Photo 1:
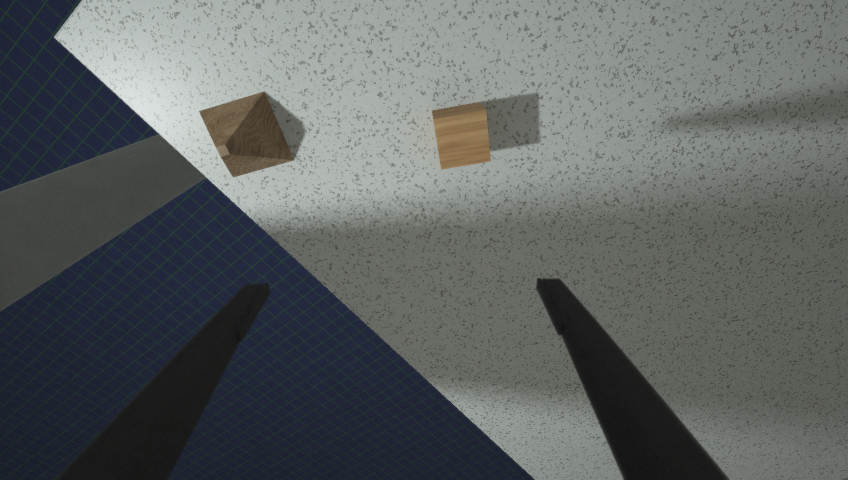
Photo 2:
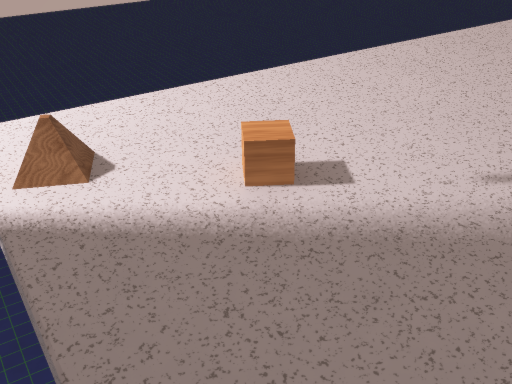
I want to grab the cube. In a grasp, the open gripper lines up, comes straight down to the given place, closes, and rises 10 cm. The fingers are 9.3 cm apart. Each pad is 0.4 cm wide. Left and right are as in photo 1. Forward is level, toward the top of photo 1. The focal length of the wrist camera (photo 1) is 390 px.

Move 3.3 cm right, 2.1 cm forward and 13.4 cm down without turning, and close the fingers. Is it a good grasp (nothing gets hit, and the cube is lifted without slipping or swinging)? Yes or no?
Yes

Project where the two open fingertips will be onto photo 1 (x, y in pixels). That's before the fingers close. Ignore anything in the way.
(388, 139) and (535, 137)

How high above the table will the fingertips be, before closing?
2.9 cm

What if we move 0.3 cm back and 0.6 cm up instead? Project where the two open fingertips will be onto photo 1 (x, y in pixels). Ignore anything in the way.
(264, 304) and (540, 299)

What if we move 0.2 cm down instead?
(271, 284) and (534, 279)

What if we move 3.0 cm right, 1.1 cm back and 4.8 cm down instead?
(371, 249) and (568, 246)

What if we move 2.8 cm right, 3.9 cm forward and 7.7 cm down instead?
(368, 129) and (562, 125)
